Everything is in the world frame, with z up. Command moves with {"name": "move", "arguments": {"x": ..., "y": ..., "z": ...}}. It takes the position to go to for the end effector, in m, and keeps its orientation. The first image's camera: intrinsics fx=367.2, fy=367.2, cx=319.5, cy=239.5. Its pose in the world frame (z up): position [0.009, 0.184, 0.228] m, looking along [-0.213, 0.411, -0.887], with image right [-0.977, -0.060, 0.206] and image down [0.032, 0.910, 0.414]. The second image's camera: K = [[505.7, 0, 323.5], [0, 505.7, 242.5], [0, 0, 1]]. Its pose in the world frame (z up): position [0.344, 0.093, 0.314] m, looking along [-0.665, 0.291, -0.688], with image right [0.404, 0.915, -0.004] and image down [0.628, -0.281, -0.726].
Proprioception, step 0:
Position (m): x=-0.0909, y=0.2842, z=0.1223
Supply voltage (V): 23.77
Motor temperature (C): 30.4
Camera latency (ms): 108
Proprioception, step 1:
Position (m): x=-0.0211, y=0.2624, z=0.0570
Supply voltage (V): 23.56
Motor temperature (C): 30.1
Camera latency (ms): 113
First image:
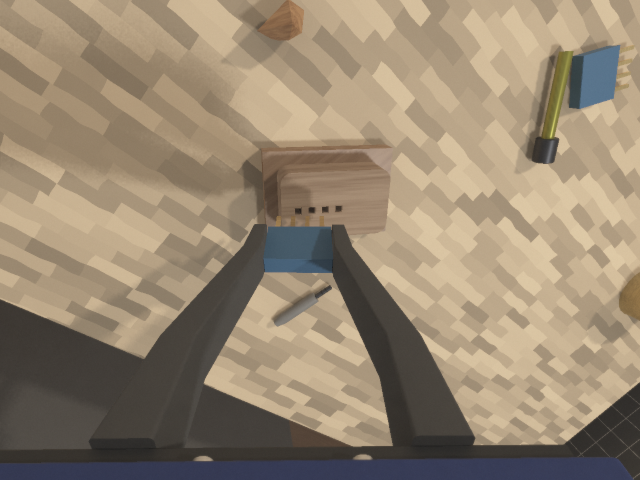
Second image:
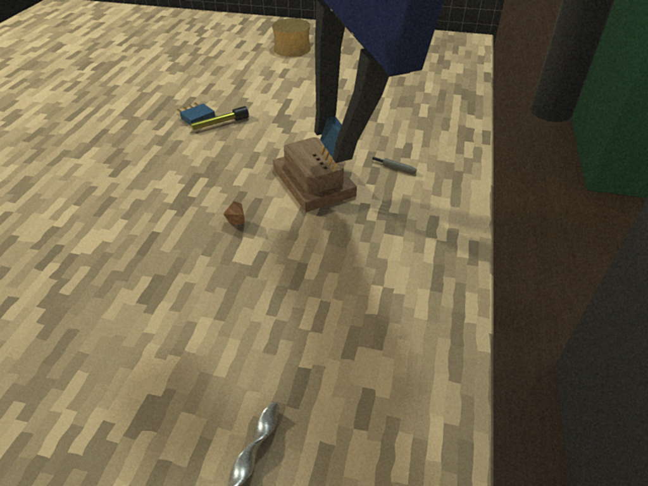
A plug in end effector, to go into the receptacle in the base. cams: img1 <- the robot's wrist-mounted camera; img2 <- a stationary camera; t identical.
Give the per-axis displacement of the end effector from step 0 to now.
x=0.0698, y=-0.0218, z=-0.0653

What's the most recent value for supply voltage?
23.56 V

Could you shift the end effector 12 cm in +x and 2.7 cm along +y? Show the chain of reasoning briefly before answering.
Now at x=-0.0211, y=0.2624, z=0.0570
Move by x=0.1200, y=0.0270, z=0.0000
x: -0.0211 + 0.1200 = 0.0989
y: 0.2624 + 0.0270 = 0.2894
z: 0.0570 + 0.0000 = 0.0570
Answer: {"name": "move", "arguments": {"x": 0.0989, "y": 0.2894, "z": 0.0570}}
